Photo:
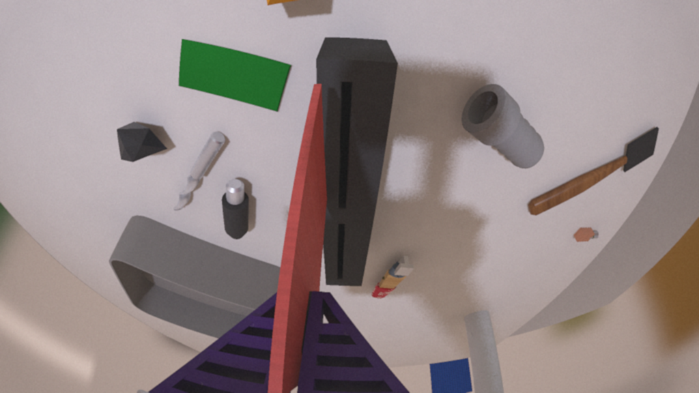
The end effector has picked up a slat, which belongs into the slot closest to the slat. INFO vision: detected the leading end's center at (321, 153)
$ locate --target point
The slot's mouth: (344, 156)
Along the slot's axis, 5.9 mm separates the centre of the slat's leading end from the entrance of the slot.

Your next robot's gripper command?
Swing the slat's tail end 11° closer to the camera, pivoting on its leading end. Move the slat 8.5 mm right and 4.9 mm farther from the camera. Then slide it straight in.
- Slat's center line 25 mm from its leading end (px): (314, 214)
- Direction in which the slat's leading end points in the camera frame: [0.03, -0.84, 0.55]
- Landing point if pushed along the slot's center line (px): (322, 144)
